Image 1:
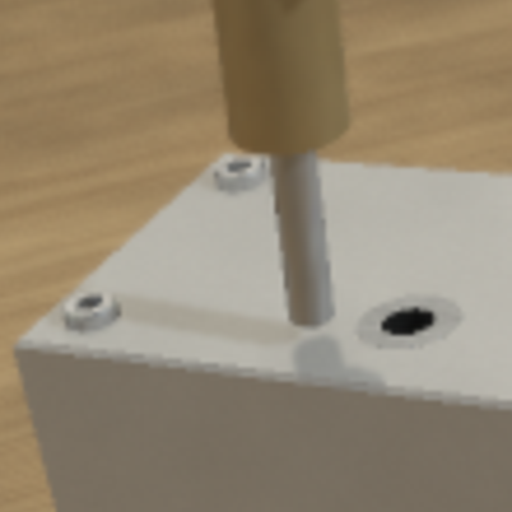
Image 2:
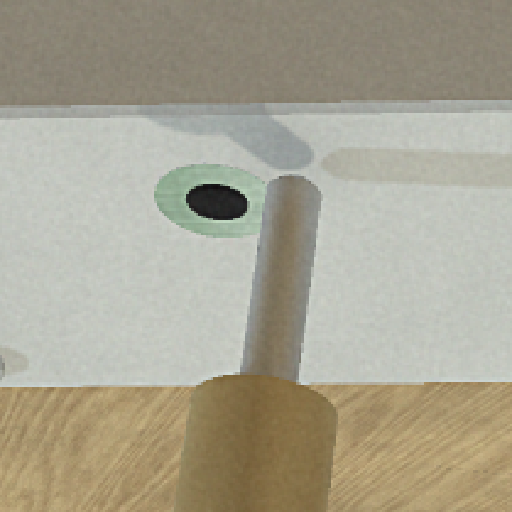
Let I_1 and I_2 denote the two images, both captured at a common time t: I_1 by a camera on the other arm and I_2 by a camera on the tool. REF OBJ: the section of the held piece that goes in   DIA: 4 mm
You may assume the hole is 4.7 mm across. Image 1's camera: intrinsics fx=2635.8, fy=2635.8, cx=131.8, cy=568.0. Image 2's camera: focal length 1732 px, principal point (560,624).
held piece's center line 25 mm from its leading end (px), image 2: (252,503)
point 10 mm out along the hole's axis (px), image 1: (390,218)
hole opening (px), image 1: (408,322)
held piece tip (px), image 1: (312,320)
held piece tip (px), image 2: (295,186)
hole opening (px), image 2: (217,201)
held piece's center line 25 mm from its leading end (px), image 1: (280,49)
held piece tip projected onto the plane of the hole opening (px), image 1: (316,340)
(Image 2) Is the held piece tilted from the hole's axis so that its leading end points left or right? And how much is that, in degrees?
right, 3 degrees
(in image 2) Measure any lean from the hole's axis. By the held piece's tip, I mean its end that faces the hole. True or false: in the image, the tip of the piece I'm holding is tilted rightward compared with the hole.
True
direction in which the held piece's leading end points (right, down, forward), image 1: [0.14, 0.82, 0.55]
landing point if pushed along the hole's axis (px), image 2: (296,162)
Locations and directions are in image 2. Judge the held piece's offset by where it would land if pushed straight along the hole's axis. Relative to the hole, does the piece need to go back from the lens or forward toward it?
Back from the lens, 5.9 mm.
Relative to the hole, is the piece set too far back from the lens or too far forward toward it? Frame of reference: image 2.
Too far forward toward the lens, 5.9 mm.
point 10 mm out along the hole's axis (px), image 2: (207,317)
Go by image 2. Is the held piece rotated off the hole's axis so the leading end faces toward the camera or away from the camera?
toward
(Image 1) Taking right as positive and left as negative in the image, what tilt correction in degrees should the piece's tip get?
4°
